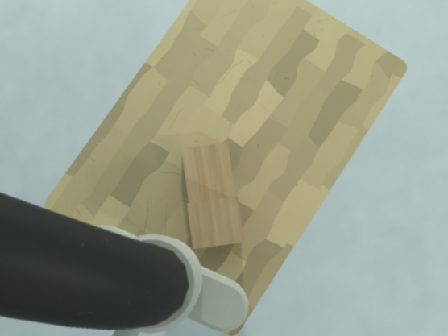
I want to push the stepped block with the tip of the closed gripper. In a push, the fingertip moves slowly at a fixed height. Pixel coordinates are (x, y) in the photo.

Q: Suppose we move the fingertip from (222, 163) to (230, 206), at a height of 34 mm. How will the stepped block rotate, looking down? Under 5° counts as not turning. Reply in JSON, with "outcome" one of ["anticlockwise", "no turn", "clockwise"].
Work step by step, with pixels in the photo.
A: In the photo, it goes mostly down.
The center of mass is at (213, 208).
The push's line passes right of the center of mass.
Pushing down, right of the center of mass, turns it clockwise.
Answer: {"outcome": "clockwise"}
